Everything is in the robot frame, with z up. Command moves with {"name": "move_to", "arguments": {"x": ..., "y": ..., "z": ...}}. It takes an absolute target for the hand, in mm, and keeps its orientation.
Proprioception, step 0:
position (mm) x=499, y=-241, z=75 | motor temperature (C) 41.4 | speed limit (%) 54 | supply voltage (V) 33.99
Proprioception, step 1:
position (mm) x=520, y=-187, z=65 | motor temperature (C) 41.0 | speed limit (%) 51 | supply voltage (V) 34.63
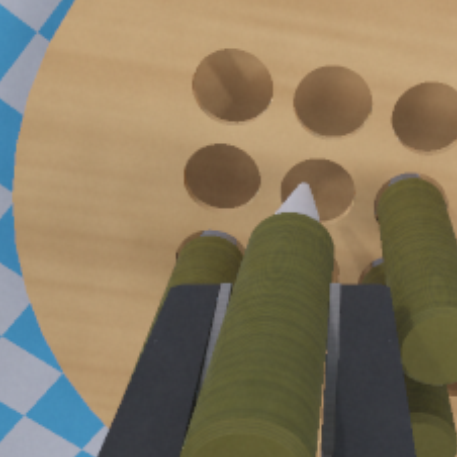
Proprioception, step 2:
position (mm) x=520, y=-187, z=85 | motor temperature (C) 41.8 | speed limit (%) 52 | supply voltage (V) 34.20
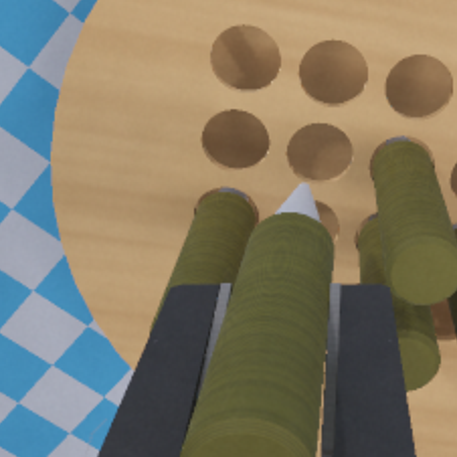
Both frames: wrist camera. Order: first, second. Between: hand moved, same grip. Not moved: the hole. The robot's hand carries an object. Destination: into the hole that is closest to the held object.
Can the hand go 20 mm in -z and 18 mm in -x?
{"name": "move_to", "arguments": {"x": 502, "y": -187, "z": 65}}
